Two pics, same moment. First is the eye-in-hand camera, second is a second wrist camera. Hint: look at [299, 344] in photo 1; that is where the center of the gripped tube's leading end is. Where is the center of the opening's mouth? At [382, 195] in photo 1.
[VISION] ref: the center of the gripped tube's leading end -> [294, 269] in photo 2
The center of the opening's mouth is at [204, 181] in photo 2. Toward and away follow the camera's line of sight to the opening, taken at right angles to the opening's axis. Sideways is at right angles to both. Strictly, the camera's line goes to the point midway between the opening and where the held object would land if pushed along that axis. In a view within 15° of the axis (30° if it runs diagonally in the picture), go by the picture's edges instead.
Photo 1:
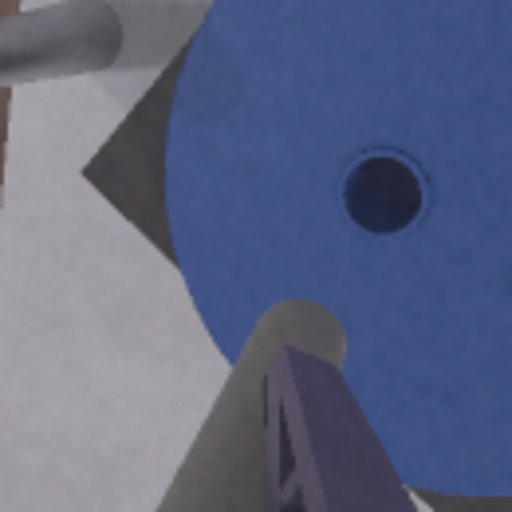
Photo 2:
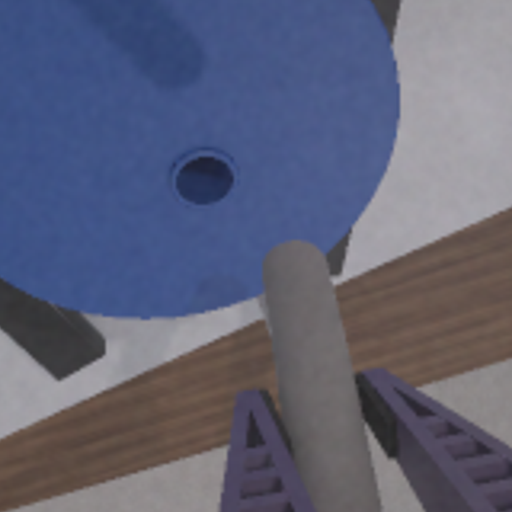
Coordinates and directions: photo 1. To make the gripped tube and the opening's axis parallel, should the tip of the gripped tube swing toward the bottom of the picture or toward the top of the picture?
up

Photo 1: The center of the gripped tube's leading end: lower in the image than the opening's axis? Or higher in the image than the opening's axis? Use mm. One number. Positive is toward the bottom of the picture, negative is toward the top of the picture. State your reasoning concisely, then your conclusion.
Tip at [299, 344], opening at [382, 195]
Gap along the axis ≈ 41.6 mm
Pushed straight in, it lands at [360, 266]
Its miss has a component of 72.5 px toward the bottom of the picture
Scale that way ≈ 5.56 px/mm
Offset = 72.5 / 5.56 = 13.0 mm
=> 13.0
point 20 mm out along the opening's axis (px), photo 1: [357, 222]
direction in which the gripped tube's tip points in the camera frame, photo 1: [0.20, -0.12, 0.97]
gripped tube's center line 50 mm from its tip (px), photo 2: [324, 434]
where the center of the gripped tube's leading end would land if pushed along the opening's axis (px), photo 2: [257, 161]
